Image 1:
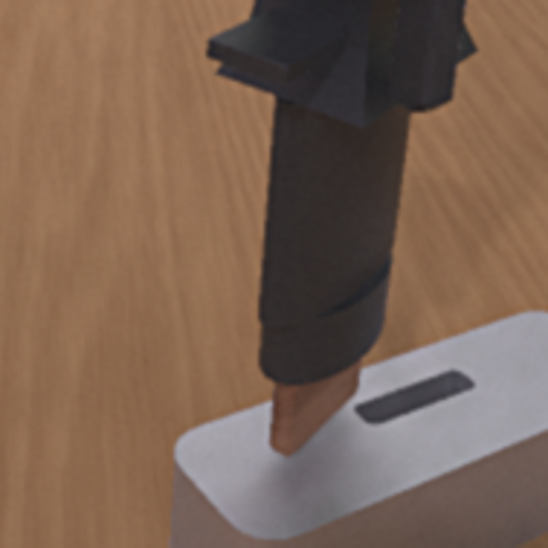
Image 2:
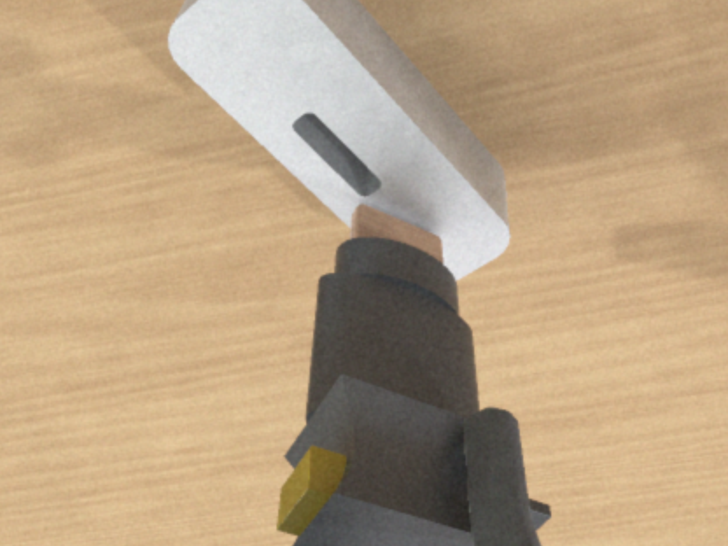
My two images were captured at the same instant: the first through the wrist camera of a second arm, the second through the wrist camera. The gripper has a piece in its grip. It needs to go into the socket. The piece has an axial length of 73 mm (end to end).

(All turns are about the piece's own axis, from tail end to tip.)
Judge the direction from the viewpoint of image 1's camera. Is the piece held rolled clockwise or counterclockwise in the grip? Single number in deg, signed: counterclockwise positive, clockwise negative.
+26
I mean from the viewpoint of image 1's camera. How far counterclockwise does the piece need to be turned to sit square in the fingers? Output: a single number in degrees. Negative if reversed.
-26
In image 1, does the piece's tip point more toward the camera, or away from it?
away
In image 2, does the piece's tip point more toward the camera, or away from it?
away
